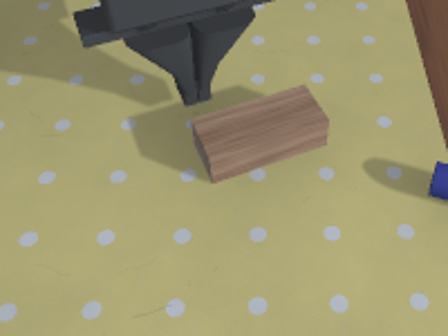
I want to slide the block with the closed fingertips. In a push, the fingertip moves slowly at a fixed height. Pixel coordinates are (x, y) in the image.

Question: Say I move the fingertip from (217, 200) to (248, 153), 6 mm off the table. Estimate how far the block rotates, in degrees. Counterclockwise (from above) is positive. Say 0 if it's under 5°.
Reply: -20
